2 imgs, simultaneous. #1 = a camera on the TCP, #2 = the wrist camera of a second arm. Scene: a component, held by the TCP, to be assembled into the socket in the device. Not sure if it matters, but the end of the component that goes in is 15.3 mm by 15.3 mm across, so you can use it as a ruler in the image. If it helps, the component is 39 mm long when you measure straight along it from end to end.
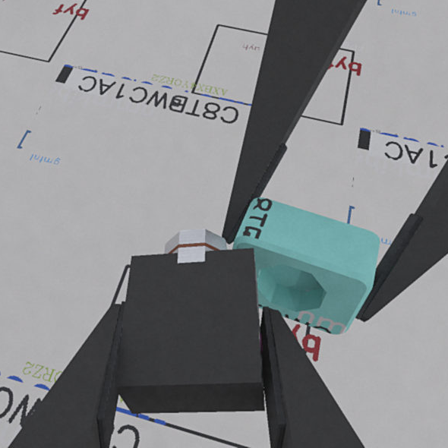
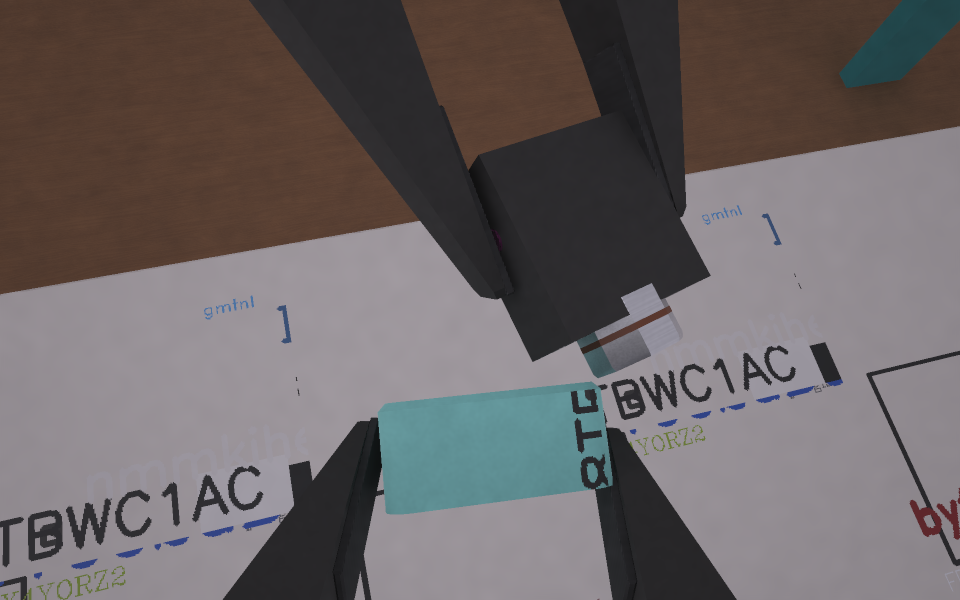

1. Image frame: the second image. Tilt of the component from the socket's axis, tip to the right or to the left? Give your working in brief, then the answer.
Tip at (640, 357)
30 mm back along its center line: (559, 199)
If it were straight, that would be at (615, 184)
The difference has a component of 58.4 px to the left
At about 5.9 px/mm, that's 58.4 / 5.9 = 9.9 mm
Its rear end leans asin(9.9 / 30) = 19° that way, so its tip points to the right
=> right
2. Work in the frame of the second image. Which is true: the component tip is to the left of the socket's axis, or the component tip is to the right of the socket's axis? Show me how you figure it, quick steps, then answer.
Tip at (640, 357), socket at (484, 393)
Gap along the axis ≈ 3.1 mm
Pushed straight in, it lands at (643, 376)
Its miss has a component of 159.2 px to the right
Scale that way ≈ 6.0 px/mm
Offset = 159.2 / 6.0 = 26.5 mm
=> right
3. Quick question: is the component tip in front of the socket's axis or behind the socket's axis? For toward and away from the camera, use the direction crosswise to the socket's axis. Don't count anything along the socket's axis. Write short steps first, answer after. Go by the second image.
The second image: tip at (640, 357), socket at (484, 393)
The first image: tip at (197, 247), socket at (289, 289)
Let g be the gap along the axis, d the offset away from the second image's camera, and s the offset to the right in the second image
s ≈ 26.5 mm
In the second image it looks 3.1 mm out along the axis: 1.0 g - 0.01 d = 3.1
In the first image it looks -2.7 mm out along the axis: 0.8 g + 0.58 d - 0.18 s = -2.7
Solving: g = 3.1 mm, d = -0.7 mm
=> in front
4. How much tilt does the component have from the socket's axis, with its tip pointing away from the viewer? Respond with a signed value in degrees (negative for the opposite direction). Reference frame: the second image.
3
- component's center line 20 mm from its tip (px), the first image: (194, 316)
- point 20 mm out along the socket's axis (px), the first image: (269, 353)
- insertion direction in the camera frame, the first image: [0.36, -0.67, 0.64]
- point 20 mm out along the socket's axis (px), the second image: (472, 278)
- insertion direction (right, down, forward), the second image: [0.11, 0.98, -0.15]
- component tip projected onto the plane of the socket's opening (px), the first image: (201, 239)
